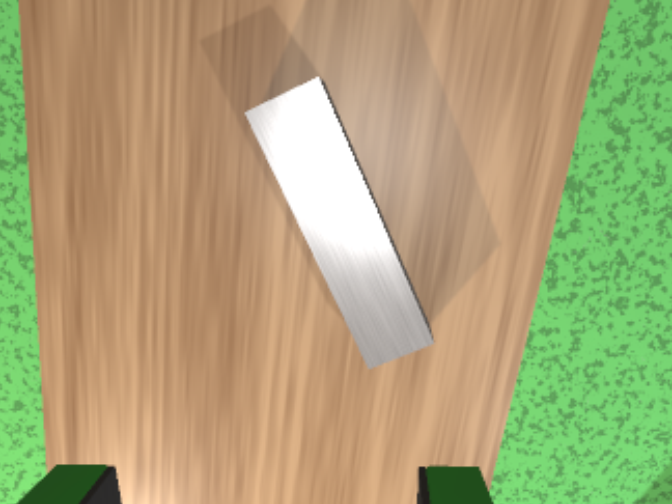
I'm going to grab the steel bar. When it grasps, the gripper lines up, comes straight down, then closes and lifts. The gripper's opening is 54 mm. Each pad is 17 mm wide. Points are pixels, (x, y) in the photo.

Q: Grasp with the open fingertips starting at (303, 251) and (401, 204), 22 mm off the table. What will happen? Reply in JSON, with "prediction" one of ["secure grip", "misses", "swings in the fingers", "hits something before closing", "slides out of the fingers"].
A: {"prediction": "secure grip"}
